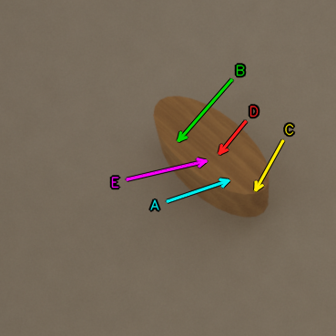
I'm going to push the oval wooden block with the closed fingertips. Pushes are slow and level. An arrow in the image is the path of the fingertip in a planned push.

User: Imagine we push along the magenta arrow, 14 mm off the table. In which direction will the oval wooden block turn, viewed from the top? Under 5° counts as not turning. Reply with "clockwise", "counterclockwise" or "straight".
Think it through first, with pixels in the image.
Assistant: The push goes from (127, 179) to (205, 161).
In the image, it goes mostly right.
The center of mass is at (211, 155).
The push's line passes through the center of mass.
Pushing right, through the center of mass, slides it with almost no turn.
Answer: straight
